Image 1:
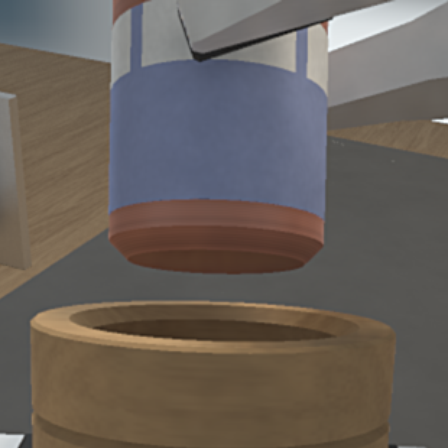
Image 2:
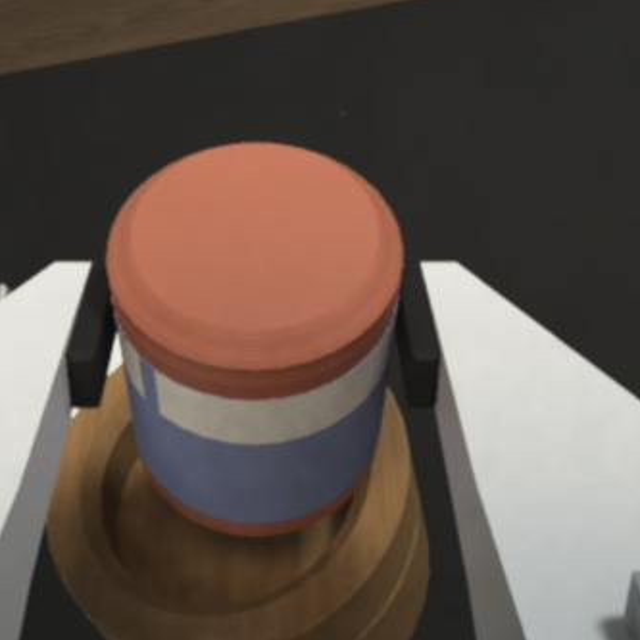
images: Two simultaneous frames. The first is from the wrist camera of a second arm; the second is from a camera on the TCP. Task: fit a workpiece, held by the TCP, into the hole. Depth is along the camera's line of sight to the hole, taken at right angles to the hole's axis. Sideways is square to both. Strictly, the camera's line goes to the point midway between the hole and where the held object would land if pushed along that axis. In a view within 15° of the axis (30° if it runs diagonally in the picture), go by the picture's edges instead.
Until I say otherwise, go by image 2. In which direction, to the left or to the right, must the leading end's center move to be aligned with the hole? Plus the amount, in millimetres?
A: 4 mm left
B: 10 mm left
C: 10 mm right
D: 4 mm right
A

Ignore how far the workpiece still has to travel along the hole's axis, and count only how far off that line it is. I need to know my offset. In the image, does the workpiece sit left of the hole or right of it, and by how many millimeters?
Right of it, 4 mm

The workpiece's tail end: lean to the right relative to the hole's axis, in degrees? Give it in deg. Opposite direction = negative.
10

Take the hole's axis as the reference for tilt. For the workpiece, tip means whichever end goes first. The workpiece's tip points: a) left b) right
a
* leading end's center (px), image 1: (216, 263)
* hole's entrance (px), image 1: (215, 319)
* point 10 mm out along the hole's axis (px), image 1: (218, 223)
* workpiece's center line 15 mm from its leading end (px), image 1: (219, 125)
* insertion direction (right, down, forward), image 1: [-0.04, 0.98, 0.21]
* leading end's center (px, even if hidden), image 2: (258, 432)
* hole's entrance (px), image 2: (223, 467)
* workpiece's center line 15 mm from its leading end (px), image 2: (257, 342)
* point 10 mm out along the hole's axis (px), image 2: (200, 416)
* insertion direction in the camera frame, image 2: [0.17, 0.67, 0.72]
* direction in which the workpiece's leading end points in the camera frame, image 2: [-0.02, 0.70, 0.72]
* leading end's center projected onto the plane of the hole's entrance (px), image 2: (269, 460)
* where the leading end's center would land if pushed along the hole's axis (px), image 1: (215, 314)
